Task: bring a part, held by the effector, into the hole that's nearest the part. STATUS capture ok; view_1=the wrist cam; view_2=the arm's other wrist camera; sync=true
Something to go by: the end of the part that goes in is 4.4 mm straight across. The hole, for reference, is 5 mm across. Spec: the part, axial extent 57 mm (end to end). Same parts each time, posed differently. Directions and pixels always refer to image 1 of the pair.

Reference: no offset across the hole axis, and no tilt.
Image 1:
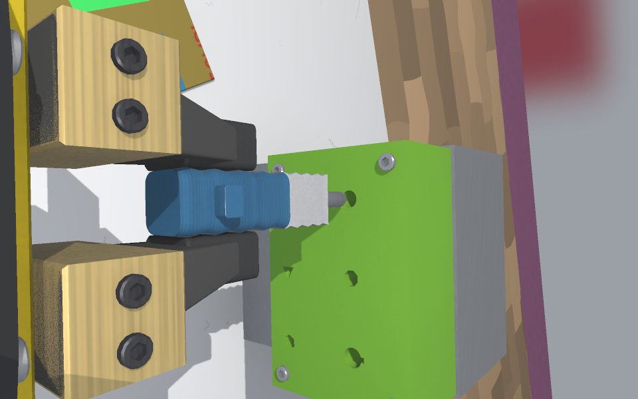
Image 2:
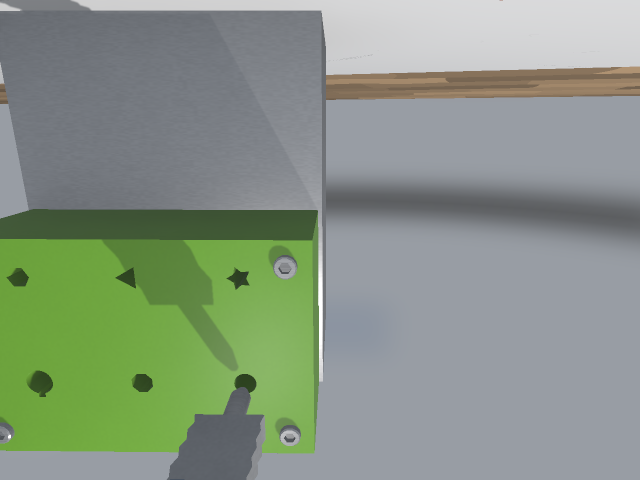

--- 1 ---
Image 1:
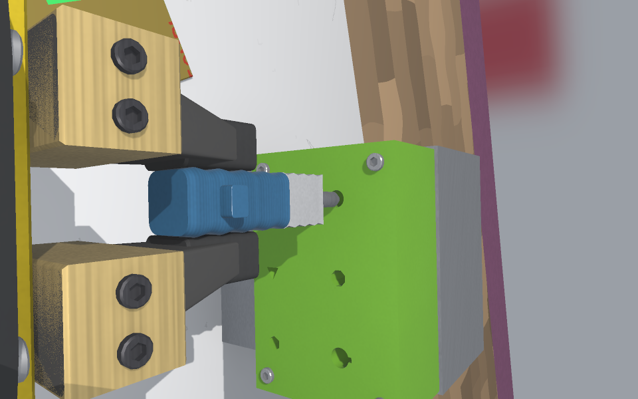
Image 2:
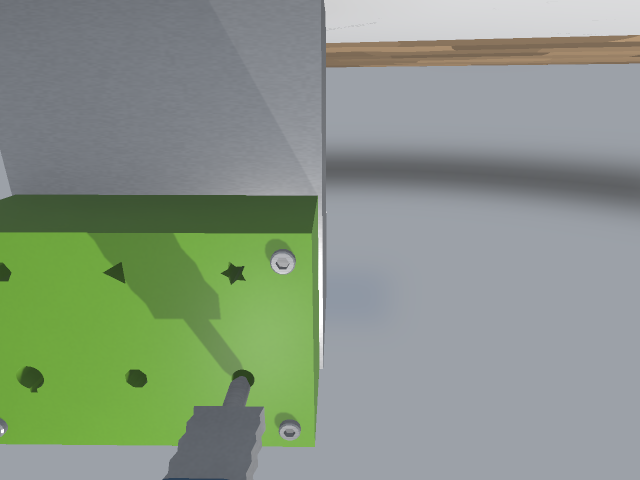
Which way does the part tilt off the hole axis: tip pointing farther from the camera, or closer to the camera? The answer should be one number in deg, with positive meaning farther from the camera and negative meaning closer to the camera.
-0.1
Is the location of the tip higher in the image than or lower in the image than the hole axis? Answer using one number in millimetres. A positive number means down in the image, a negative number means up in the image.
0
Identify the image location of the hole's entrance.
[336, 198]
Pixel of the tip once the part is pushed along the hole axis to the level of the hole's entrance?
[336, 199]
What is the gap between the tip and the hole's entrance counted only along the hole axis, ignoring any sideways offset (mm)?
0
